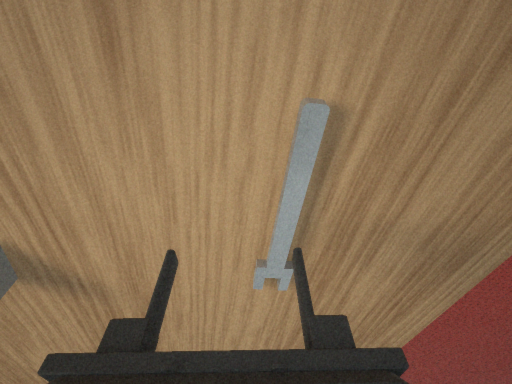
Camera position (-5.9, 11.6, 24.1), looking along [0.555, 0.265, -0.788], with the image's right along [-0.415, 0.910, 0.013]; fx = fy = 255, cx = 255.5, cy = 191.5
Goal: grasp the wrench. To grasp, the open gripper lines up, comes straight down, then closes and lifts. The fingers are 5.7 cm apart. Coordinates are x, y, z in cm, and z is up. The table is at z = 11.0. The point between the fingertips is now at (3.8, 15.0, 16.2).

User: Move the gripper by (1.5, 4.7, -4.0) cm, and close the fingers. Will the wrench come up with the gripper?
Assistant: No

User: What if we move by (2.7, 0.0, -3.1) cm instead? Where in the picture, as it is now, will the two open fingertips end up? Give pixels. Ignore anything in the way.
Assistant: (177, 242) and (265, 240)

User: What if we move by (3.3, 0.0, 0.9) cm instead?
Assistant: (157, 306) and (264, 305)

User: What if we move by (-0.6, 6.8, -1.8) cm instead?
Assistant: (296, 256) and (390, 254)

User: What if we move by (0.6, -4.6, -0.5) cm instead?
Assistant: (79, 231) and (200, 230)
